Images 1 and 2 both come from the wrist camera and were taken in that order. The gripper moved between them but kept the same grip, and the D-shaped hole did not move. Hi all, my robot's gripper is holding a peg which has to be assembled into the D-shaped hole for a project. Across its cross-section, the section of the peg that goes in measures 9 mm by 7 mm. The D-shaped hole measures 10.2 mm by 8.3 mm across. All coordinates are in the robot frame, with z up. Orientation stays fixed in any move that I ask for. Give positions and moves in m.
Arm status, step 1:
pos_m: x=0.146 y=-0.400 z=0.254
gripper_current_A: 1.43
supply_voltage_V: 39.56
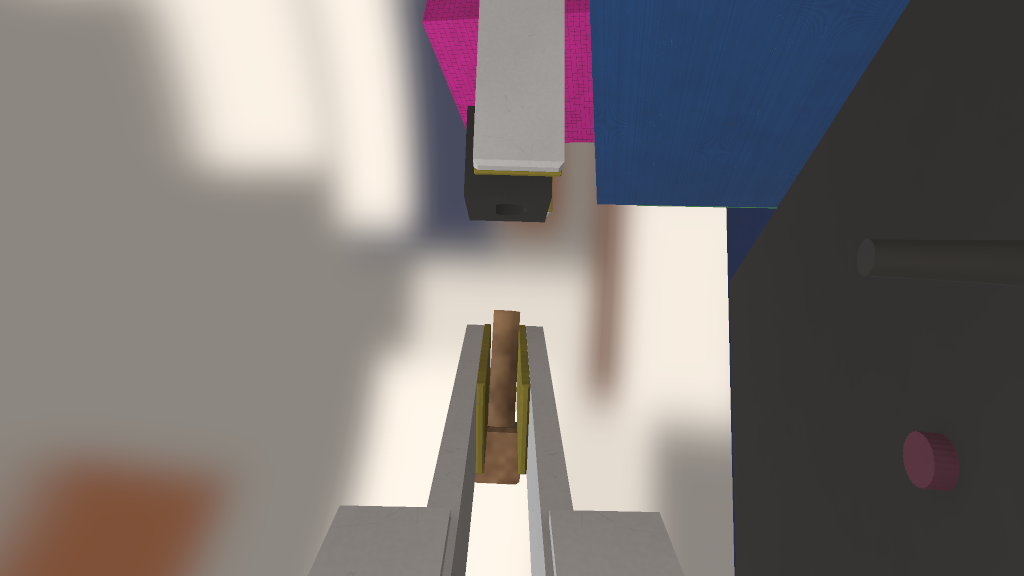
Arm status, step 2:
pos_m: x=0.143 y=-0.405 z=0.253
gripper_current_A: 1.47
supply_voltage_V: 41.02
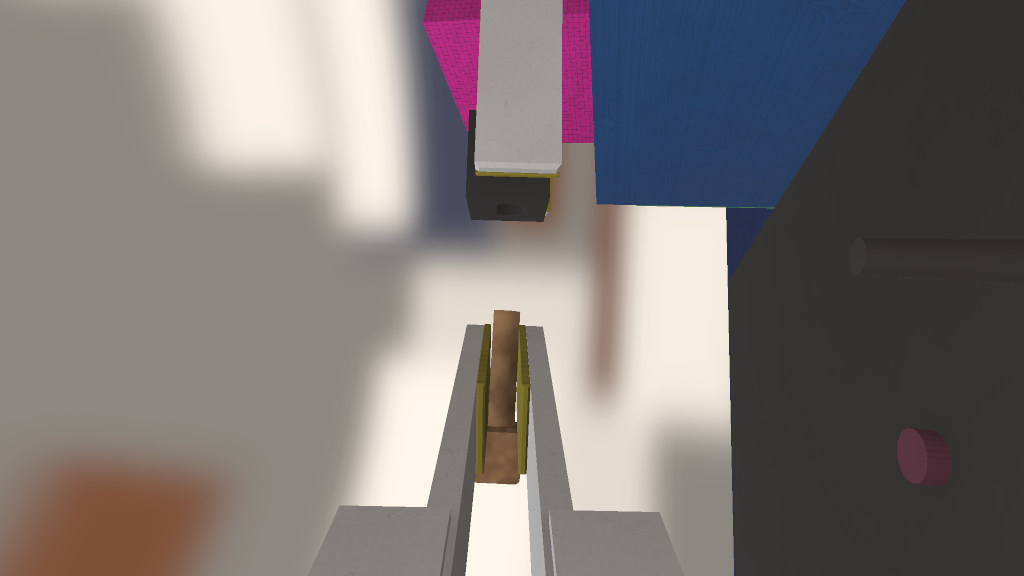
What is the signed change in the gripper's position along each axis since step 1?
x=-0.003 y=-0.005 z=-0.001
